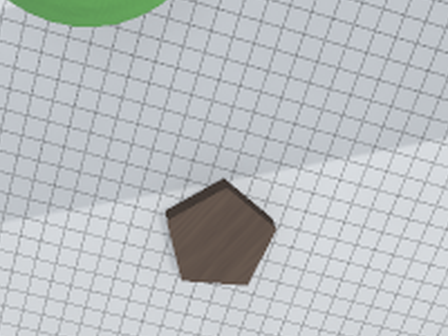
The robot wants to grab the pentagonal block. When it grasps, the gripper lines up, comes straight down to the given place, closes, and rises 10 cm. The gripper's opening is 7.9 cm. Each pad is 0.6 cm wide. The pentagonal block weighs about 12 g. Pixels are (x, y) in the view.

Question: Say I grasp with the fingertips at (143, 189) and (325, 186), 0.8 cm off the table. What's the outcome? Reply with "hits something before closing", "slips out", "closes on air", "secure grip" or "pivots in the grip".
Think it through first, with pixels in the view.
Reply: Way in: clear.
The fingers overlap it by 0.5 cm from their tips.
They meet a corner or a slope.
That's too steep for friction to hold.
Answer: slips out
